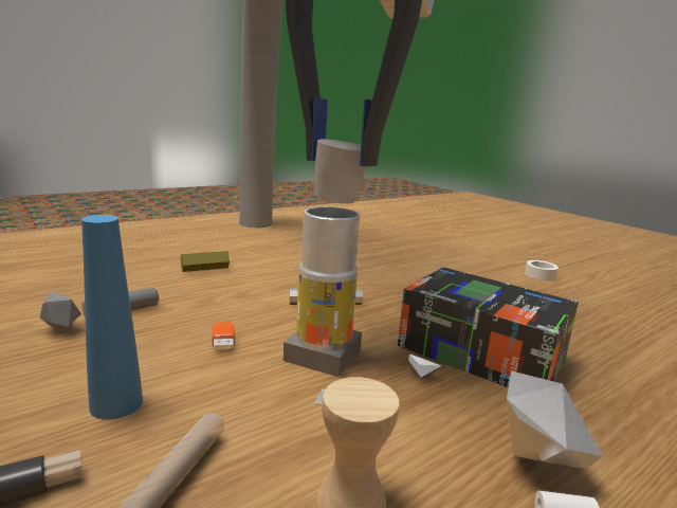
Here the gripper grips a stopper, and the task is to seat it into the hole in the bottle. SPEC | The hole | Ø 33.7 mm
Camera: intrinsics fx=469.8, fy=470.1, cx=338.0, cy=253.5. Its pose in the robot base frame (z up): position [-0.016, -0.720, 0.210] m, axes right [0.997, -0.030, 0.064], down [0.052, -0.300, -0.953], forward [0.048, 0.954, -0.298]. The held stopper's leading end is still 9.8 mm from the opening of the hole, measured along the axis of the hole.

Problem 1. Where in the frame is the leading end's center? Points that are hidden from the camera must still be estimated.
(335, 197)

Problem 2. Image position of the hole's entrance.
(331, 212)

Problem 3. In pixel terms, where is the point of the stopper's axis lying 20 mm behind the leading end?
(340, 168)

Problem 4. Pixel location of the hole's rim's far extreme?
(332, 207)

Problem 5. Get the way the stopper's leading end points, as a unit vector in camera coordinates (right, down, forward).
[-0.16, 0.92, 0.35]

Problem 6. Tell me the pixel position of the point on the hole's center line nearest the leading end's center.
(332, 198)

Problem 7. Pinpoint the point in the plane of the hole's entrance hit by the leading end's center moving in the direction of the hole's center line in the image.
(334, 211)

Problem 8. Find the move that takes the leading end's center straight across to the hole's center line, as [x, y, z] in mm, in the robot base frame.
[-1.7, -2.9, 0.0]

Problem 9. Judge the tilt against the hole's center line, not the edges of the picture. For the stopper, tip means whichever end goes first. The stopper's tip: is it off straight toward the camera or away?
Away, by 4°.

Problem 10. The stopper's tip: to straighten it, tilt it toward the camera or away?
Toward, by 4°.

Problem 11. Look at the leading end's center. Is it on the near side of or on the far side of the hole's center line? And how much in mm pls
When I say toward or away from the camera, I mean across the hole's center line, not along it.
Can't tell exactly from this view: probably between 9.0 mm to the near side and 5.0 mm to the far side. A closer look or another angle would help.

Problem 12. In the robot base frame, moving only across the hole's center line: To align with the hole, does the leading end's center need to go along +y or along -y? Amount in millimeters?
Can't tell exactly from this view: somewhere between 12.0 mm -y and 2.0 mm +y. I'd look again from closer, or from another side.

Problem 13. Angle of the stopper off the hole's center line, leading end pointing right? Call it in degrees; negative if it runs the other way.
-6

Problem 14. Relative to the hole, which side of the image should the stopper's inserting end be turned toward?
Right

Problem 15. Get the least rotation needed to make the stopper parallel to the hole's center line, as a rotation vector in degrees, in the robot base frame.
[-4, -6, 0]

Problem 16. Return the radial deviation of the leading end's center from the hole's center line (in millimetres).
3.3
